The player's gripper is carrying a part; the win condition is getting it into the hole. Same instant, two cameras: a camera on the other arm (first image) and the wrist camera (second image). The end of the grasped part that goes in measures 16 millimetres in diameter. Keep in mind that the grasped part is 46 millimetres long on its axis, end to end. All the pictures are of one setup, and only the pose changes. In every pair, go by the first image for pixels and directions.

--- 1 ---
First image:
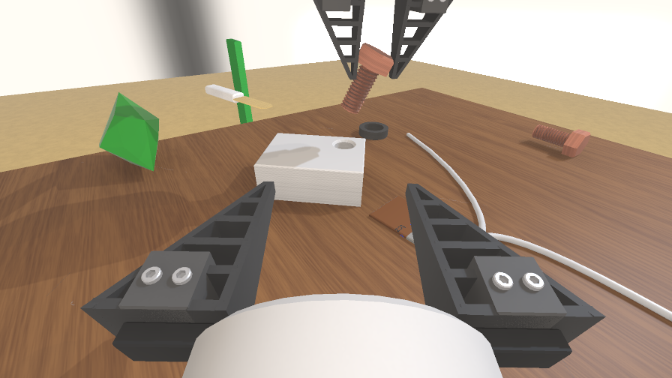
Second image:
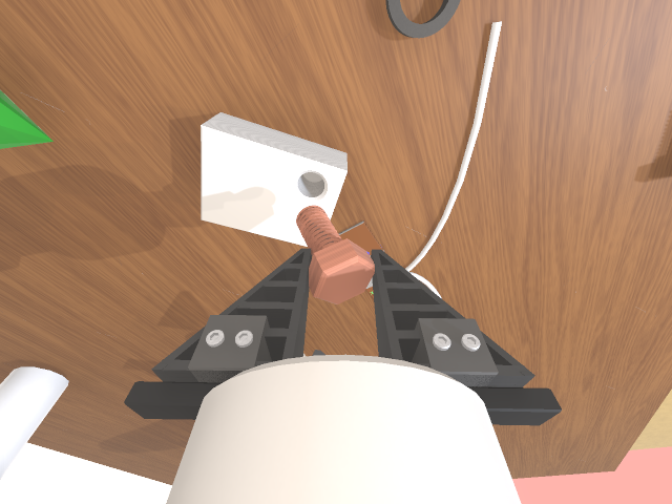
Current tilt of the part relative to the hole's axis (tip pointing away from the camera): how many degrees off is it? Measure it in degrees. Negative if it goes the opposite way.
1

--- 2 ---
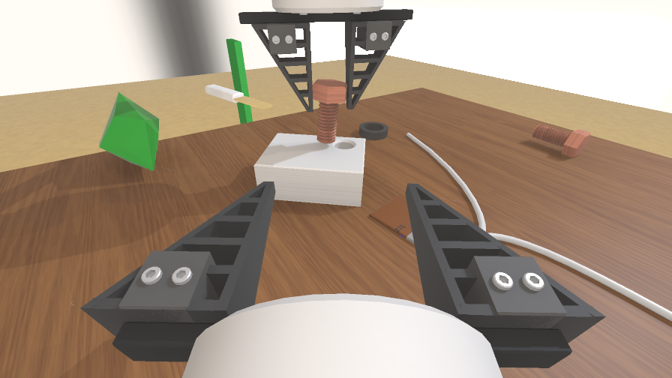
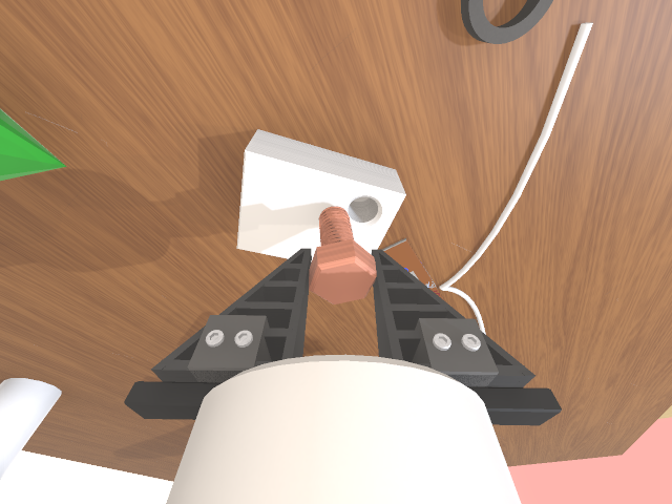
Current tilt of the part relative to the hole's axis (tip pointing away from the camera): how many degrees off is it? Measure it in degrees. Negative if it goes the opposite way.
-1

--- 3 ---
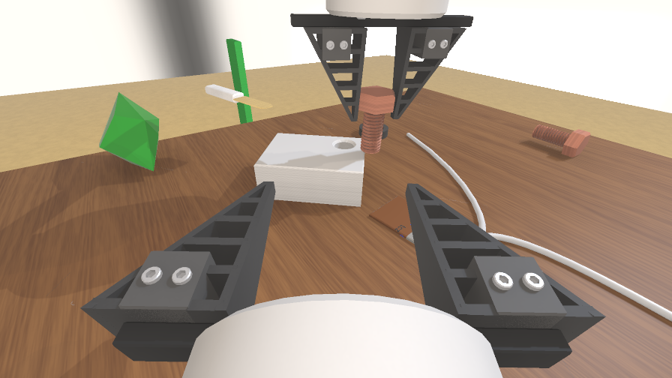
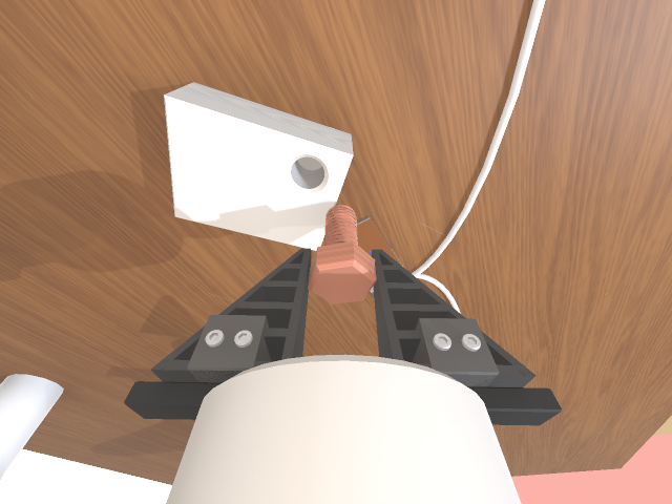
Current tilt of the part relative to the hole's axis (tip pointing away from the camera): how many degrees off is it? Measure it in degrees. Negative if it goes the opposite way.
3
